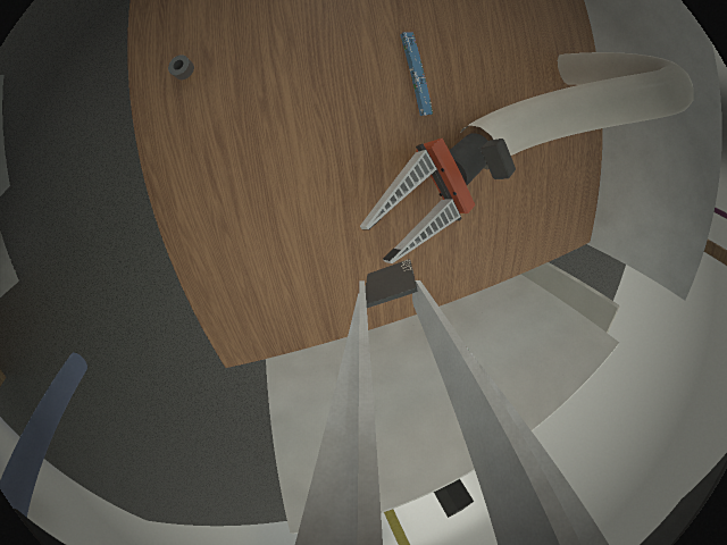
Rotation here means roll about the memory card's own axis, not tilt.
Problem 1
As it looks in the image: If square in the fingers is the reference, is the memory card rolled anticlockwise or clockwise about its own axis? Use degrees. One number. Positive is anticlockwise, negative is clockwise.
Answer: 24
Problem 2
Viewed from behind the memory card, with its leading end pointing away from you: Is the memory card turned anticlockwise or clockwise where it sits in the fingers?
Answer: anticlockwise
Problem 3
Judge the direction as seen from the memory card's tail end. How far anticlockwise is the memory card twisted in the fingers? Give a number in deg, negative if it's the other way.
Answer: 24
